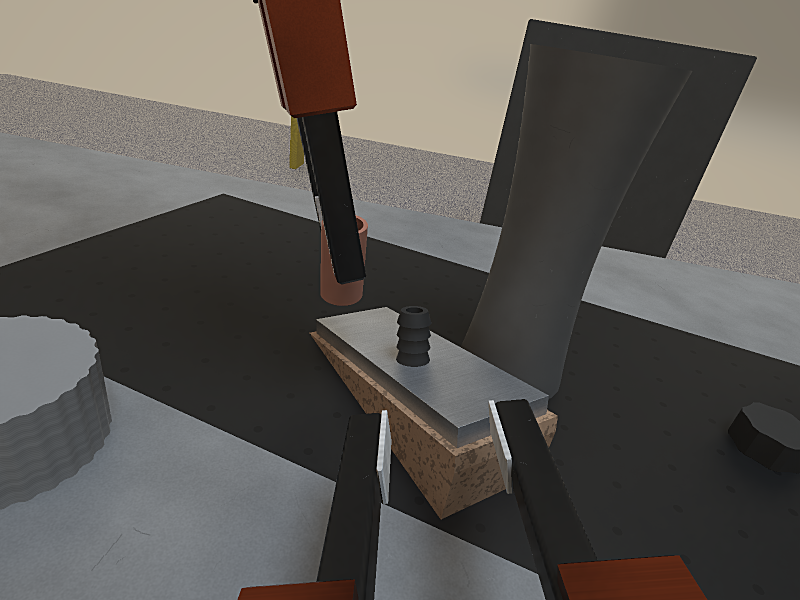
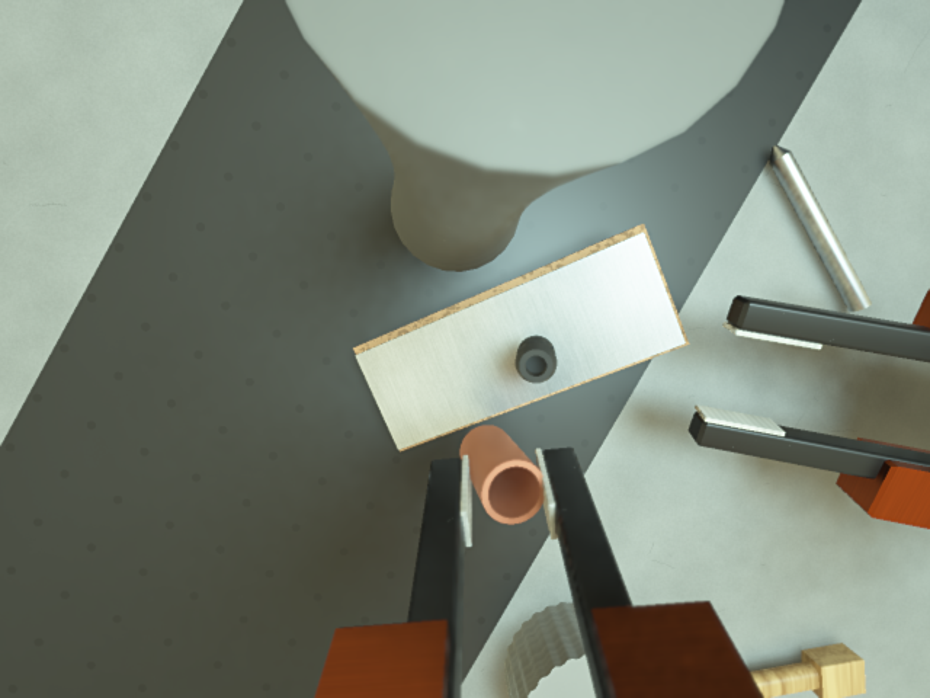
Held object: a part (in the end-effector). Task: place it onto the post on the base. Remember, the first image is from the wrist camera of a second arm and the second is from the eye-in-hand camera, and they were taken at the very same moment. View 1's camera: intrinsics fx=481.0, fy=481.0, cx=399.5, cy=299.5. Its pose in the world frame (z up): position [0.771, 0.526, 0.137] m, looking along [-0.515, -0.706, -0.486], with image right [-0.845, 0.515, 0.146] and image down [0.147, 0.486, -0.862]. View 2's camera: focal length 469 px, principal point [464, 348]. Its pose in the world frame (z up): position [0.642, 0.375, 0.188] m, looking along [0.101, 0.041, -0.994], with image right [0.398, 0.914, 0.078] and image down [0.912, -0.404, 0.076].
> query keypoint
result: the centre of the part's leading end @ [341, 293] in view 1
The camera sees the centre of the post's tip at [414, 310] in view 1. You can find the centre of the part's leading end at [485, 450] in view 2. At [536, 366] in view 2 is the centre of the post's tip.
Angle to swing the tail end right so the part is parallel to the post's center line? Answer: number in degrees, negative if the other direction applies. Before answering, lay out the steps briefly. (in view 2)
Leading end at [485, 450]
30 mm back along its center line: [512, 489]
If it were straight, that would be at [474, 494]
The difference has a component of 36.6 px right
At about 3.86 px/mm, that's 36.6 / 3.86 = 9.5 mm
Its tail end leans asin(9.5 / 30) = 18° that way, so its leading end points left
=> -18
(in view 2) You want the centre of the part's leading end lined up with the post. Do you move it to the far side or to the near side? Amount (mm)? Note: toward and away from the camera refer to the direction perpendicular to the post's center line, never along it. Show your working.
View 2: leading end at [485, 450], post at [536, 366]
View 1: leading end at [341, 293], post at [414, 310]
Let g be the gap along the axis, d the offset away from view 2's camera, and s the offset to the right in view 2
s ≈ -11.2 mm
In view 2 it looks 27.0 mm out along the axis: 0.2 g + 0.96 d + 0.18 s = 27.0
In view 1 it looks 5.9 mm out along the axis: 0.95 g - 0.01 d - 0.32 s = 5.9
Solving: g = 2.8 mm, d = 29.7 mm
=> Near side, 29.7 mm
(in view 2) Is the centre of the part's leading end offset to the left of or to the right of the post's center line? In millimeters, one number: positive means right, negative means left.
-11.2
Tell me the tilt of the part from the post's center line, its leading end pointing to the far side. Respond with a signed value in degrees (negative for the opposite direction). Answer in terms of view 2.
5
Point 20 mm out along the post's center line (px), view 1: [416, 260]
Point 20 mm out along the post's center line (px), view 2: [536, 381]
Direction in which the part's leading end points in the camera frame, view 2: [-0.19, -0.13, 0.97]
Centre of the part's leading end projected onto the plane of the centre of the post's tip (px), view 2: [486, 447]
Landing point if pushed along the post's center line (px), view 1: [341, 300]
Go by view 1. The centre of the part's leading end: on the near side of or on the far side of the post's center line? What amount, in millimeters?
Far side, 12.3 mm
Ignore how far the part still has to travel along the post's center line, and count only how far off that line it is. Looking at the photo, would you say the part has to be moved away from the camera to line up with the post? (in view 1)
No
